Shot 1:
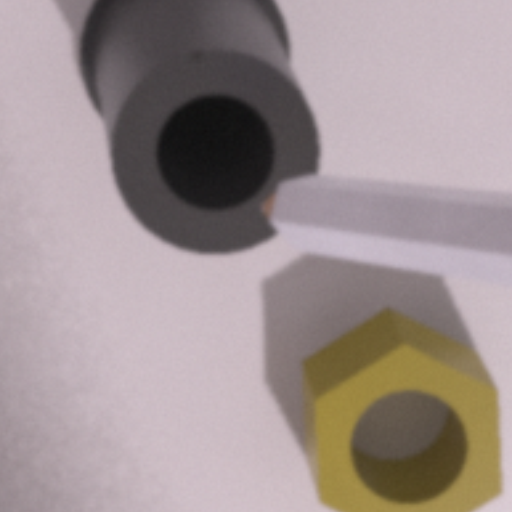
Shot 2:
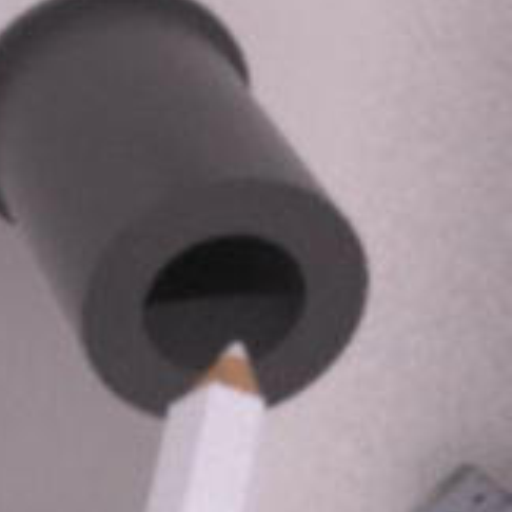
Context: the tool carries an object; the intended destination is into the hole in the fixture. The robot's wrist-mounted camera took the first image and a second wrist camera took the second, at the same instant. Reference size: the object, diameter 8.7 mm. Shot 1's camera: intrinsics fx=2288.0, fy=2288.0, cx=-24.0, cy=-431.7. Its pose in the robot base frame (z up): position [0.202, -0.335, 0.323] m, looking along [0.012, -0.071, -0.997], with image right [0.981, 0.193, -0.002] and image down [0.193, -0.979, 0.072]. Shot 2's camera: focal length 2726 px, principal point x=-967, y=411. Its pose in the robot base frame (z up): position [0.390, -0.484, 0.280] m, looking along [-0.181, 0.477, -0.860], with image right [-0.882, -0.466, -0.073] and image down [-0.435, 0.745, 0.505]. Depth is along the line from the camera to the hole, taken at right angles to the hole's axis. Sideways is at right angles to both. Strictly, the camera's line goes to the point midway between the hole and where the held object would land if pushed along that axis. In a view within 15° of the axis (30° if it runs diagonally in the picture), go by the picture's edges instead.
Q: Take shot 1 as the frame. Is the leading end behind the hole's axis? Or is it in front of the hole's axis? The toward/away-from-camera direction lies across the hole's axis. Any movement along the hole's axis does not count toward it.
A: Behind
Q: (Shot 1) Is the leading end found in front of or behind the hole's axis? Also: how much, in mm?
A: 3 mm behind
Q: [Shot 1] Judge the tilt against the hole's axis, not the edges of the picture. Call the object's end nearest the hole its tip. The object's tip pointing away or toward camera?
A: away
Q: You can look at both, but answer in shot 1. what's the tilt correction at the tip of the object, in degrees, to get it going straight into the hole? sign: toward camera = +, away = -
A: +10°
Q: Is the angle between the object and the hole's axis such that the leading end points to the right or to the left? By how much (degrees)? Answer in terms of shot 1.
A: 21° left
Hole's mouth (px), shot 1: x=215, y=152
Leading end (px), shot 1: x=264, y=206
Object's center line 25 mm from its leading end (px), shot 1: x=358, y=219
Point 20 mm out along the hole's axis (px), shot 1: x=233, y=208
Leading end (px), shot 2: x=236, y=347
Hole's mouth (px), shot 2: x=223, y=304
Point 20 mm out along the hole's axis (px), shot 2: x=292, y=411
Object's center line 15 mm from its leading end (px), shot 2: x=215, y=451
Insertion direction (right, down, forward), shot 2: [0.07, -0.51, 0.86]
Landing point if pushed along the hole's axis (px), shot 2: x=190, y=274
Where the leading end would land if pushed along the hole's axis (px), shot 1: x=250, y=167
